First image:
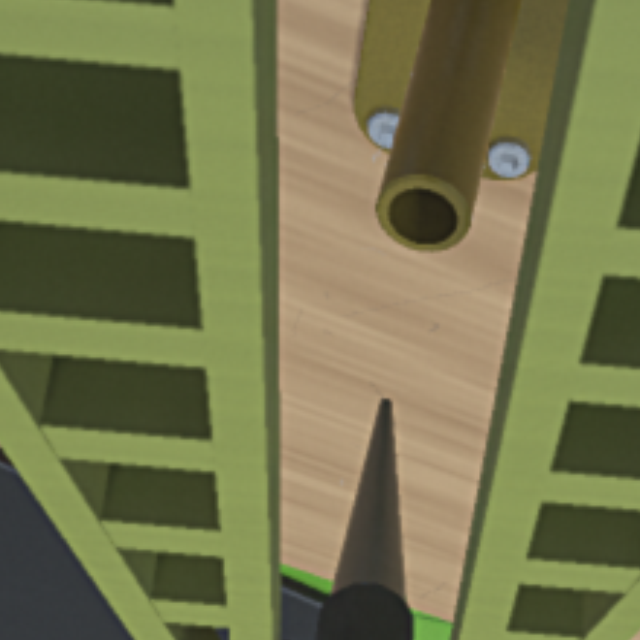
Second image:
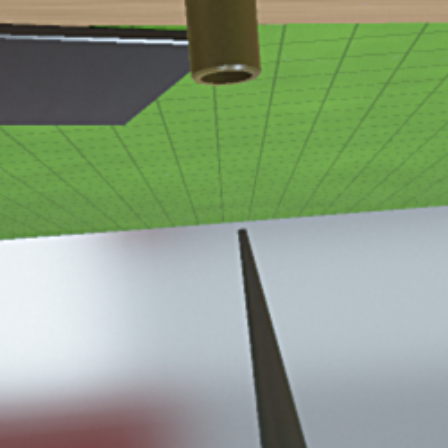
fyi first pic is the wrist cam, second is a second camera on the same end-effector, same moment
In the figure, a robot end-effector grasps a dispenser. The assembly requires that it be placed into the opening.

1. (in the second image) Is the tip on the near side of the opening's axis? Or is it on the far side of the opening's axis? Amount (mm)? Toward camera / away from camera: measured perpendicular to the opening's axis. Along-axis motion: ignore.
far side, 5.3 mm
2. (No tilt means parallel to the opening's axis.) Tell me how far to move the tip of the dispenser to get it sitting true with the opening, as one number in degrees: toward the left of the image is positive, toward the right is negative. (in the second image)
-6°
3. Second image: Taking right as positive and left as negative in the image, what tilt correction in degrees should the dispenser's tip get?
6°
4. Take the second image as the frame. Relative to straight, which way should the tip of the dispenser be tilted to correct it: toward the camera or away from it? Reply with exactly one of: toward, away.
toward
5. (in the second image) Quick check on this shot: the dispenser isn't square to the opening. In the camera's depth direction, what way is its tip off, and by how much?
Away from the camera, 21°
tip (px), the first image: [385, 404]
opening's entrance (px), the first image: [422, 217]
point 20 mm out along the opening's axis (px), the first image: [389, 352]
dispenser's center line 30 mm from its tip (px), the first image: [371, 563]
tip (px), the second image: [242, 230]
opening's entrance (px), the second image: [226, 77]
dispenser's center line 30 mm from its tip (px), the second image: [276, 410]
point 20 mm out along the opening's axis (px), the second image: [237, 212]
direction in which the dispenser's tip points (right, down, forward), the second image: [-0.18, -0.95, 0.25]
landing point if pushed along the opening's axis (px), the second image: [230, 85]
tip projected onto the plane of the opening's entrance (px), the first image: [422, 254]
